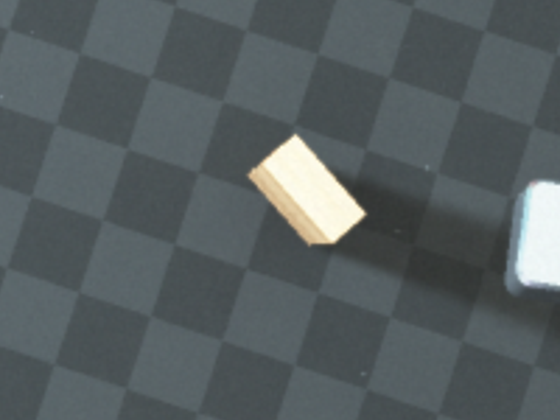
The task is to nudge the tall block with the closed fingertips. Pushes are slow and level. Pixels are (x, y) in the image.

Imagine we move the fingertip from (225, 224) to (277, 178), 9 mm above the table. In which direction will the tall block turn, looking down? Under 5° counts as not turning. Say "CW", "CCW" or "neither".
CW
